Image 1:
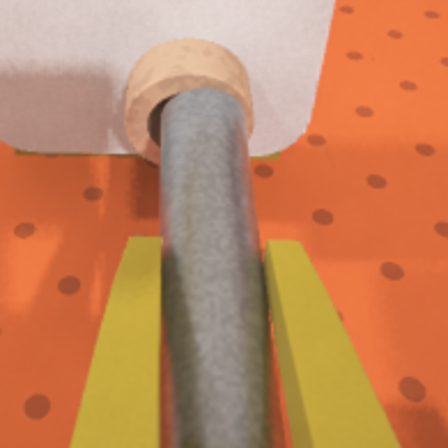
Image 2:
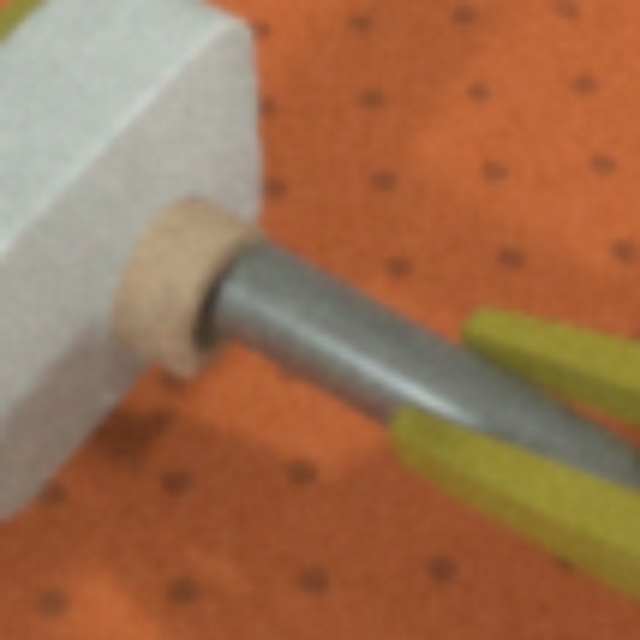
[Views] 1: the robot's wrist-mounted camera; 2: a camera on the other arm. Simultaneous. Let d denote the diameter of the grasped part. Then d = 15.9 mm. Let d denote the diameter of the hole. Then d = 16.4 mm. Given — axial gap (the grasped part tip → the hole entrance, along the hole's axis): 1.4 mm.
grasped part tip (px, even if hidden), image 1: x=202, y=116
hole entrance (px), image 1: x=188, y=125
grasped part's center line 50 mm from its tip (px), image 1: x=217, y=364
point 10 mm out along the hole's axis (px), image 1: x=189, y=160
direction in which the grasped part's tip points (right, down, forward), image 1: [0.05, -0.70, 0.72]
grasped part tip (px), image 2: x=239, y=283
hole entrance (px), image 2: x=223, y=303
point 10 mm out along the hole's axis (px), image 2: x=278, y=332
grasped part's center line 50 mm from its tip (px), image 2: x=529, y=446
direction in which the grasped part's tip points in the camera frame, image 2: [-0.84, -0.47, 0.26]
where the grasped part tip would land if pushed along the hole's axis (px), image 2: x=231, y=278
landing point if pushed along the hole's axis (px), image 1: x=201, y=111
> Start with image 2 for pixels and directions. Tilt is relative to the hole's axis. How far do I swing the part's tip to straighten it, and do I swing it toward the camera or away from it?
3.2°, away from the camera
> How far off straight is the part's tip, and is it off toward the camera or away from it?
3.2°, toward the camera
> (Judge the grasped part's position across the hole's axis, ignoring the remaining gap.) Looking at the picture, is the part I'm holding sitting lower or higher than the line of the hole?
higher
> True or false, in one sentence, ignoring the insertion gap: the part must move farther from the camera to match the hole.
True, it must move farther from the camera.
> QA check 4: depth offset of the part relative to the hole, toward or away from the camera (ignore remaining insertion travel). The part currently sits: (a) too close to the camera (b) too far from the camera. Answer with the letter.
a
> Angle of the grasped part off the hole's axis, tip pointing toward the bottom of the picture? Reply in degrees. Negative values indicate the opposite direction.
-1.3
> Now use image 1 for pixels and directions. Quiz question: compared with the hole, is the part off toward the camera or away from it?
Toward it
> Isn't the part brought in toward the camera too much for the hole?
Yes
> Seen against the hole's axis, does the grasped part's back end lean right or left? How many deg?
right, 0.3 degrees
